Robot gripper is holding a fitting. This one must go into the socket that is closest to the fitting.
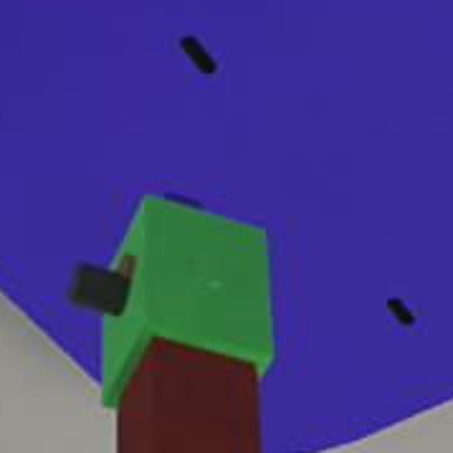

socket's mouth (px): (198, 55)
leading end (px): (182, 198)
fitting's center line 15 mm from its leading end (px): (185, 332)
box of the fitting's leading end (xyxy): [164, 190, 200, 206]
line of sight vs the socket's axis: 35.9 deg
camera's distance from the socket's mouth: 14.1 cm
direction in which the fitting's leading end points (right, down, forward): [-0.01, -0.82, 0.58]
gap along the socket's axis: 11.1 mm
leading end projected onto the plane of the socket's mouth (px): (180, 110)
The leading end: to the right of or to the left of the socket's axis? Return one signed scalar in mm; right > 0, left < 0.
-1.6
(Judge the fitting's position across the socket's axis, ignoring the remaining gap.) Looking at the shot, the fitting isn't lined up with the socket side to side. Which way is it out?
Left
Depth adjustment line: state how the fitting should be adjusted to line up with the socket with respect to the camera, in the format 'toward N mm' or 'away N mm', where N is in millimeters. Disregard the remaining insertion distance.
toward 5.4 mm
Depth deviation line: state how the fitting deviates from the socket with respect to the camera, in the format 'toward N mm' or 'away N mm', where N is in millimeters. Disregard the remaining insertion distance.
away 5.4 mm
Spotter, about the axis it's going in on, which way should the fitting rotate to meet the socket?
Clockwise
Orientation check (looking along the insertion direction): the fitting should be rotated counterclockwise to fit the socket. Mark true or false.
False
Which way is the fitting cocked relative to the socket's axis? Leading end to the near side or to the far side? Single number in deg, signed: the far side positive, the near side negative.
0.0
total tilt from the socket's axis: 0.0 deg
